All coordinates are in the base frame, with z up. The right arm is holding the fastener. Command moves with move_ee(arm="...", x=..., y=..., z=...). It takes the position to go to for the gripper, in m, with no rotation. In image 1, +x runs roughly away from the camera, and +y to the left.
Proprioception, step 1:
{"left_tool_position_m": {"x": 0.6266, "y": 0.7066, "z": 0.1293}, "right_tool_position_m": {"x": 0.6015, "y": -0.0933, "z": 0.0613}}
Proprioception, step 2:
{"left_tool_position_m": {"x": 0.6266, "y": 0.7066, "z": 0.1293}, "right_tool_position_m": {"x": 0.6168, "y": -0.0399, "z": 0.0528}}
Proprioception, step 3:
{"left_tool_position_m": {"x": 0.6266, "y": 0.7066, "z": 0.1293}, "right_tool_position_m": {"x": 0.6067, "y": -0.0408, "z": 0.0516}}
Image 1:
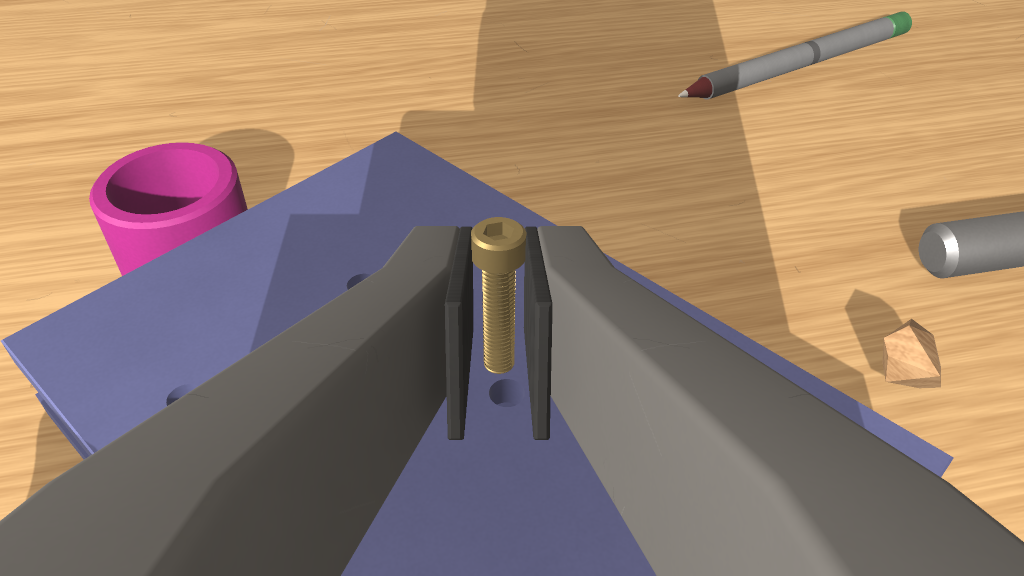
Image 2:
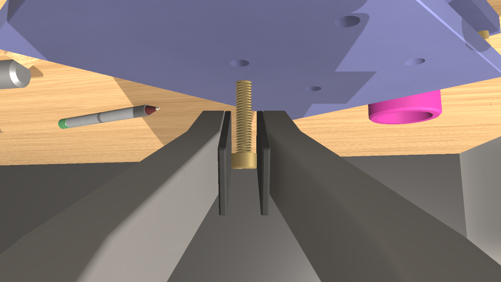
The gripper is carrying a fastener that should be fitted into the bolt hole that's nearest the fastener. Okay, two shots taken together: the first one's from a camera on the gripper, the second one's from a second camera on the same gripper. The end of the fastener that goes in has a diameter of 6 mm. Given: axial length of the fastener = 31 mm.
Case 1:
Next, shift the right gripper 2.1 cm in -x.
move_ee(arm="right", x=0.5857, y=-0.0408, z=0.0516)
